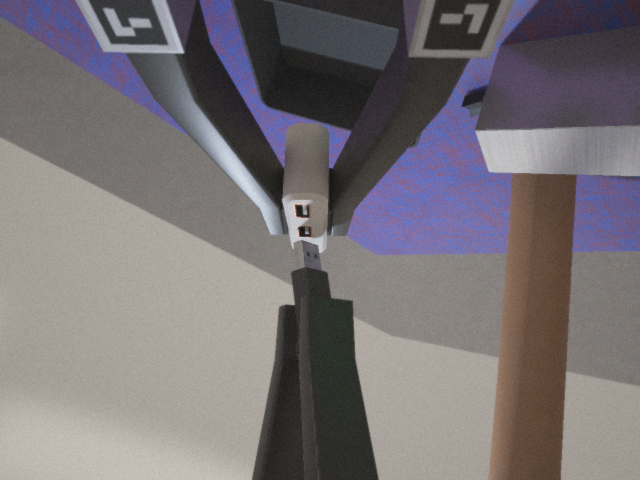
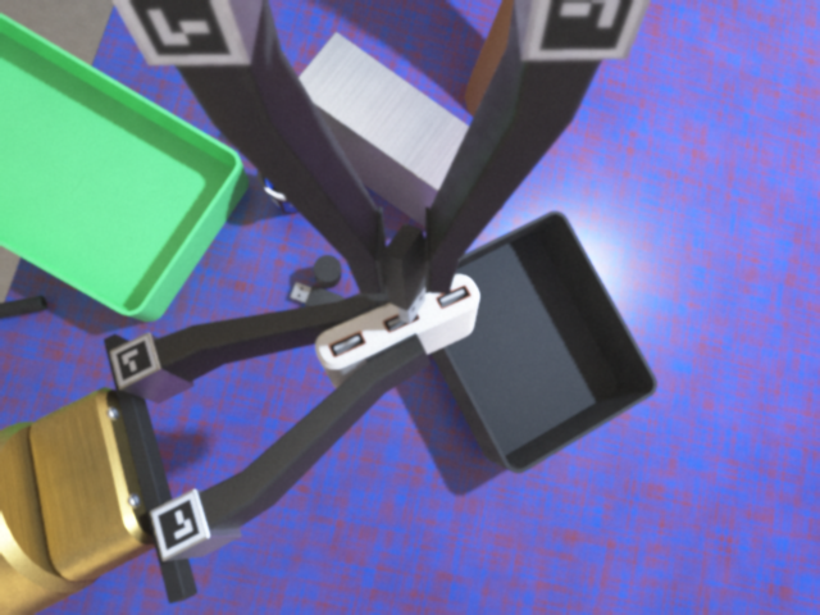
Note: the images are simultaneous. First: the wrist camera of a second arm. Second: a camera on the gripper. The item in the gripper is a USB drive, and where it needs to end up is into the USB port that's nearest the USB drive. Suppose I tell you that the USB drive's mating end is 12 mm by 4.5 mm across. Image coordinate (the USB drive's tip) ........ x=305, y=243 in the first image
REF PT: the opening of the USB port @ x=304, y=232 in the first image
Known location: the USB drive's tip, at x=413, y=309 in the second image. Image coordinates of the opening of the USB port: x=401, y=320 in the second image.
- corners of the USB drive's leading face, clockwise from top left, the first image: x=292, y=242, x=301, y=239, x=318, y=244, x=309, y=247
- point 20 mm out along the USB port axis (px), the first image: x=302, y=280
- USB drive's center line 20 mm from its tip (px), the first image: x=312, y=291
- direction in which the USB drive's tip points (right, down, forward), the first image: [-0.13, -0.94, 0.32]
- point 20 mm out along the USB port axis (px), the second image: x=398, y=296
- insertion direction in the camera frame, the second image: [0.03, 0.42, 0.91]
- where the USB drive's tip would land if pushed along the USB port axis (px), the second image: x=413, y=313
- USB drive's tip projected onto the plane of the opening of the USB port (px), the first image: x=306, y=236

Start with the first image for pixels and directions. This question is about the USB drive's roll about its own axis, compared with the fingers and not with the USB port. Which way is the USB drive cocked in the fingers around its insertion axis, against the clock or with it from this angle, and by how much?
With the clock, 30°

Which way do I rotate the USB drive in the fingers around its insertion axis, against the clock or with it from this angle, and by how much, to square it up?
Against the clock, 30°

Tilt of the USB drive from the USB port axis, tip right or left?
left

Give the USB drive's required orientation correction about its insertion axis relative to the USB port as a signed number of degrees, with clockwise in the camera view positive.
34°

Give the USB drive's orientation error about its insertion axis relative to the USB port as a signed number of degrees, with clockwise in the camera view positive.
-34°

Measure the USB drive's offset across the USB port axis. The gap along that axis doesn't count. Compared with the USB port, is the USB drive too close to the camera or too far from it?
Too far

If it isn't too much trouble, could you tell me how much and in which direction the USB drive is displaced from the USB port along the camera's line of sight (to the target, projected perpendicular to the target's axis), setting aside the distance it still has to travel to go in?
5.1 mm away from the camera
